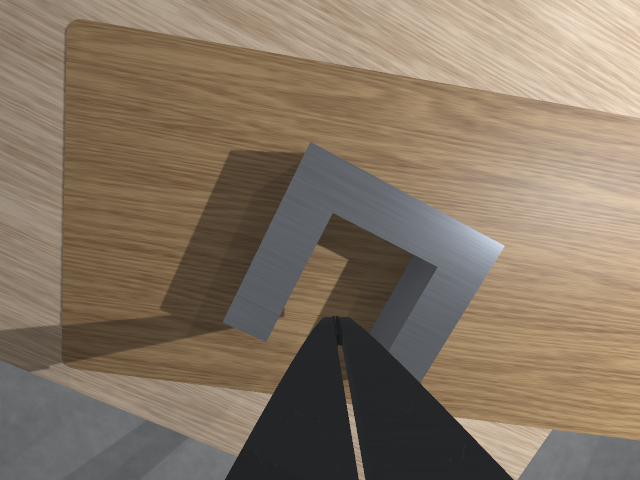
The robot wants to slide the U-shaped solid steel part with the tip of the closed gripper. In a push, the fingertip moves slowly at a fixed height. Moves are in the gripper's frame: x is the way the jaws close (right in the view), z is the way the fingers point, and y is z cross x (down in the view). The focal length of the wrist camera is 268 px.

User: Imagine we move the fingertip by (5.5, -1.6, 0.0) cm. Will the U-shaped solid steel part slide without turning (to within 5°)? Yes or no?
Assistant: No
